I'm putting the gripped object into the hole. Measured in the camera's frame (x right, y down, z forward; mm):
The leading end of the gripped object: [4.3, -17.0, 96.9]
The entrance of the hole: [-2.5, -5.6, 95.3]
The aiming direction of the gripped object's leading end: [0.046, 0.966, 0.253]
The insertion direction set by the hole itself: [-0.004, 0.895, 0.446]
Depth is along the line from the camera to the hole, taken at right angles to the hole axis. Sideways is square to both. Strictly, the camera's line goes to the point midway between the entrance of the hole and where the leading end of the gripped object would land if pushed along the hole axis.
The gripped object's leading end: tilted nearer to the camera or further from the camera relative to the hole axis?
Nearer
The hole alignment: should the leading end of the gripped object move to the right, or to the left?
Left
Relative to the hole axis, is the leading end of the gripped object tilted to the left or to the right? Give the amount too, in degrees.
3° right
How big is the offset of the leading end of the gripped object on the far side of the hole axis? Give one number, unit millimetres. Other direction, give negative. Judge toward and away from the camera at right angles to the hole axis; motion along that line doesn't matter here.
6.6
